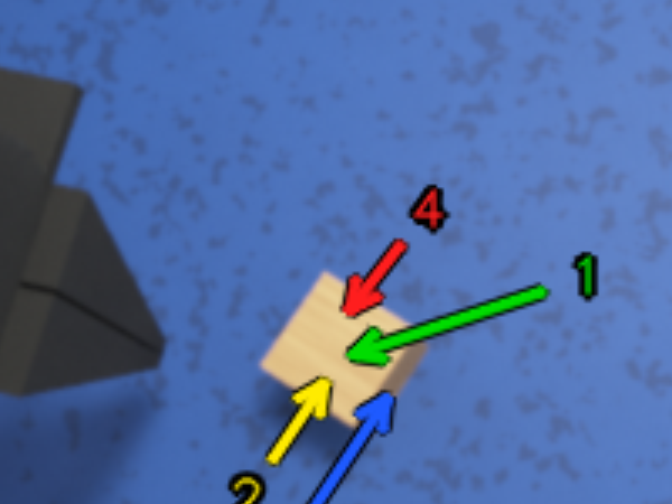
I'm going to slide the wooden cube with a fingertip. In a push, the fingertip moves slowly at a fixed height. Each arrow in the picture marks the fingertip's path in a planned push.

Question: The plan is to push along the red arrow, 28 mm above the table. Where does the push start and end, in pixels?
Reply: From [400, 245] to [350, 309]

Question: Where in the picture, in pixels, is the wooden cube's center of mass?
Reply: [348, 356]

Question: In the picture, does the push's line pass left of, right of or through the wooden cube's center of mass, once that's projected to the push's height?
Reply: Left of it

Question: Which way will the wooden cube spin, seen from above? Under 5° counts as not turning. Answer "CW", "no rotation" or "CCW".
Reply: CCW
